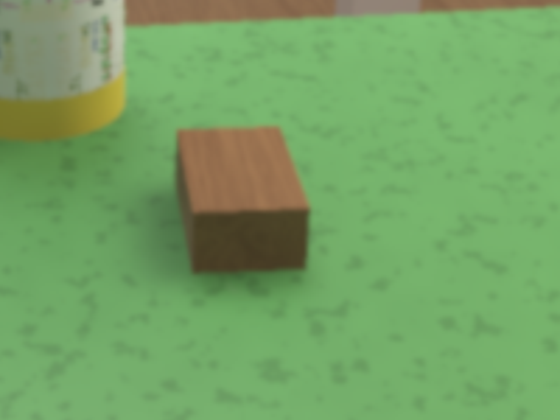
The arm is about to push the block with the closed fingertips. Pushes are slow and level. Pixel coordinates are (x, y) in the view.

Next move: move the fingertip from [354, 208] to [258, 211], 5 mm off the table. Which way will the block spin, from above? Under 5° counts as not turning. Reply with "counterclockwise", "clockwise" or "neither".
neither
